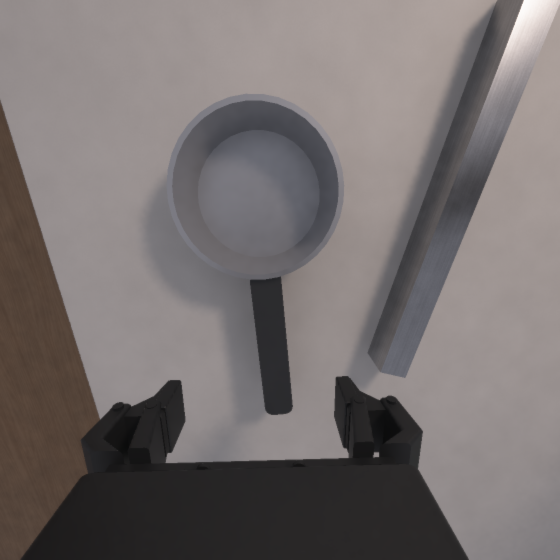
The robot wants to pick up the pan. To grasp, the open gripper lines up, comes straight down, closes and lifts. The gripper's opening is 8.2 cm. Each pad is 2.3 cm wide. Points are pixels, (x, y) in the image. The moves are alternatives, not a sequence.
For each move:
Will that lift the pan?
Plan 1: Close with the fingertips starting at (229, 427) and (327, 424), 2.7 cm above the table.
No.
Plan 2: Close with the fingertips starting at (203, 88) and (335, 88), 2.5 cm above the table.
No.
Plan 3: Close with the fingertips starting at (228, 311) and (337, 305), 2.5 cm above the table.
Yes.
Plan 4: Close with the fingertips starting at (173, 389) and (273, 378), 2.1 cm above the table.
No.
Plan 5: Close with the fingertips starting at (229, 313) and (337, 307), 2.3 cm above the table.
Yes.
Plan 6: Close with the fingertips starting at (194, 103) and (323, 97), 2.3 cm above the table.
No.
